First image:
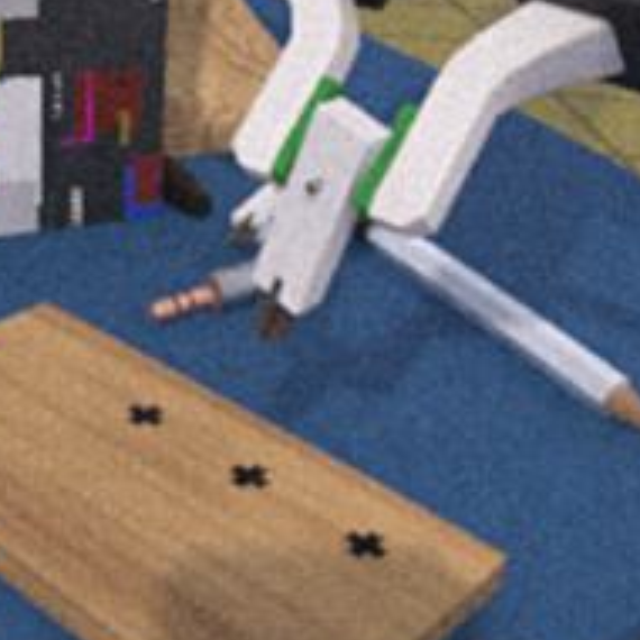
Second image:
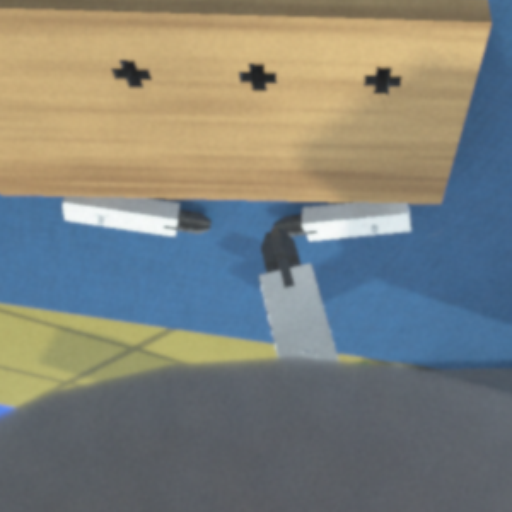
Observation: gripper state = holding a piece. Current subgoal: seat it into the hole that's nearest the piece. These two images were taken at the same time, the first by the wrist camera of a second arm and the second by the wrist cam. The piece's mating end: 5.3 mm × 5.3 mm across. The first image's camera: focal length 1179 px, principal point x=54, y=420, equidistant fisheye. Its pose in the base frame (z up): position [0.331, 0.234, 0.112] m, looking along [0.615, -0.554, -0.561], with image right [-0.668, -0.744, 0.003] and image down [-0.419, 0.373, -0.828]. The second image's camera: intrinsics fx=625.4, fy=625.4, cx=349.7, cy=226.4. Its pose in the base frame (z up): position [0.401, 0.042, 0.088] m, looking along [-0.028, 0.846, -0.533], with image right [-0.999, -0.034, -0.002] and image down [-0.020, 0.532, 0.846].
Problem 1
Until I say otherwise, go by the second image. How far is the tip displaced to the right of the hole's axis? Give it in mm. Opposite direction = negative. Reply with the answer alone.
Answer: +5.0

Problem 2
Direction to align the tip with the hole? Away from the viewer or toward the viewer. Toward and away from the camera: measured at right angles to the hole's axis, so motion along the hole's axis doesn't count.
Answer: Toward

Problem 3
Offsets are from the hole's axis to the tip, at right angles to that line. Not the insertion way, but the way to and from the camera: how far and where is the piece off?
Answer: 5.1 mm too far from the camera

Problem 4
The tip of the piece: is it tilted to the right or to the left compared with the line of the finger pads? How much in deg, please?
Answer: Left, 16°
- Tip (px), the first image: x=265, y=337
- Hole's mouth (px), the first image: x=249, y=476
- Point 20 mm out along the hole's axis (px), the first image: x=262, y=360
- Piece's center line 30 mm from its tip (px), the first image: x=342, y=149
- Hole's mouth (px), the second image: x=257, y=77
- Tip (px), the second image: x=274, y=231
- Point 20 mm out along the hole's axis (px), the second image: x=247, y=170
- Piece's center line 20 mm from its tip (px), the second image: x=304, y=348
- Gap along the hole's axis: 27.7 mm
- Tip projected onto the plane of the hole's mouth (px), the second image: x=284, y=101
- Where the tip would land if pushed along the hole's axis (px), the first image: x=245, y=505

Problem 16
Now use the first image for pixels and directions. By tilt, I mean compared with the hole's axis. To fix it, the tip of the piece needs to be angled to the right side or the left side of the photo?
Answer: It needs to be angled to the right side.
